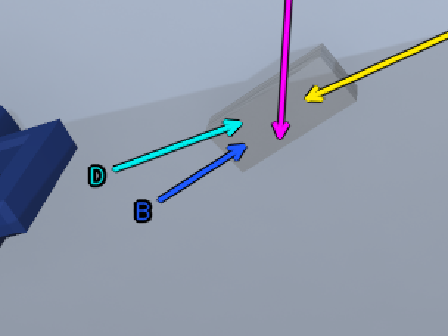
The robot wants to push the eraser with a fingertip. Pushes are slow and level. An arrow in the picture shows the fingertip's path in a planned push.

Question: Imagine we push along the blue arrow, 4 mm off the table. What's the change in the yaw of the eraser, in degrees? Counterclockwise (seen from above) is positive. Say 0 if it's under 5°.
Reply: 0
